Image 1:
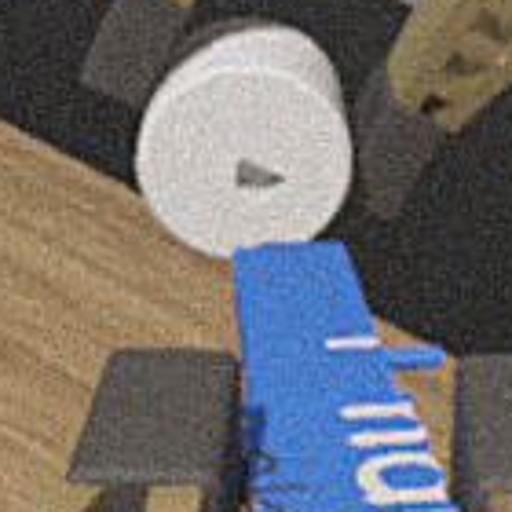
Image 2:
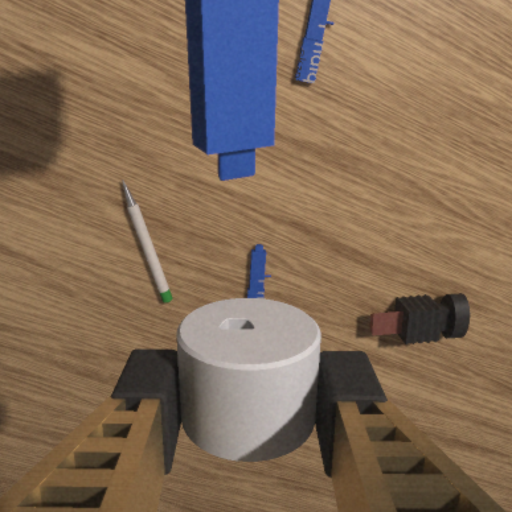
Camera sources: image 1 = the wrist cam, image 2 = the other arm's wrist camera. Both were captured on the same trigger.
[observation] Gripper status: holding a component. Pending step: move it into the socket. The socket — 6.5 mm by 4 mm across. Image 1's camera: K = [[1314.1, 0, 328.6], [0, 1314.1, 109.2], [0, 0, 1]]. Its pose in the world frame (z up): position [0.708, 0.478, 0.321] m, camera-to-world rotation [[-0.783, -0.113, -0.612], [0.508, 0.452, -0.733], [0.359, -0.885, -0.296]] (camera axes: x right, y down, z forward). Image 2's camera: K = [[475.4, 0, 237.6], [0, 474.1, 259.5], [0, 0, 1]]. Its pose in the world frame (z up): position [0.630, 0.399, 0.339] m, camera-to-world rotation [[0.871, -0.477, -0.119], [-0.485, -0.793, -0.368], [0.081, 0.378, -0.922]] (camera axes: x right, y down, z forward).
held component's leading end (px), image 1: (283, 256)
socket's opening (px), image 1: (256, 182)
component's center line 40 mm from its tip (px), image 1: (329, 444)
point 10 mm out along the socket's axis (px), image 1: (256, 217)
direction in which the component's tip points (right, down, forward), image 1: [-0.12, -0.24, 0.96]
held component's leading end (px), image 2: (233, 175)
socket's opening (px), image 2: (236, 323)
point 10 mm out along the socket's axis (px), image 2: (236, 274)
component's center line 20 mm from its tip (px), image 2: (231, 34)
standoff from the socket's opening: 29.2 mm
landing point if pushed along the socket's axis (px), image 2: (234, 338)
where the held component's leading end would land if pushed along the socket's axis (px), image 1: (279, 145)

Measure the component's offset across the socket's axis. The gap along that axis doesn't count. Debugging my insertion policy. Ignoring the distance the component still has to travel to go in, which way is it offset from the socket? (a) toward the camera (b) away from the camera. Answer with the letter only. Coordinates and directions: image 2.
a

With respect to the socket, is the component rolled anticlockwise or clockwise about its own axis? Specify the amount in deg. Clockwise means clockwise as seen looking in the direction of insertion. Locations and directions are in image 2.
anticlockwise, 26.6 degrees

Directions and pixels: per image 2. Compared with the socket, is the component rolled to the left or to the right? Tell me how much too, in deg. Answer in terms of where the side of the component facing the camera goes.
right, 26.6 degrees

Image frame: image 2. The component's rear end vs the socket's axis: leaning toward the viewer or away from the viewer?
toward

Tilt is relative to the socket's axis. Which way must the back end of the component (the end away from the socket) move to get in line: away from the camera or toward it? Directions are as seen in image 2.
Away from the camera

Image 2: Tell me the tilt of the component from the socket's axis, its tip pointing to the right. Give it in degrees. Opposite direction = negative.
0.2

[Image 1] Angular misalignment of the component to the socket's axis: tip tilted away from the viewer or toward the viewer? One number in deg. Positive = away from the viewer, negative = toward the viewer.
7.7

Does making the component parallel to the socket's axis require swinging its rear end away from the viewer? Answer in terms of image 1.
yes
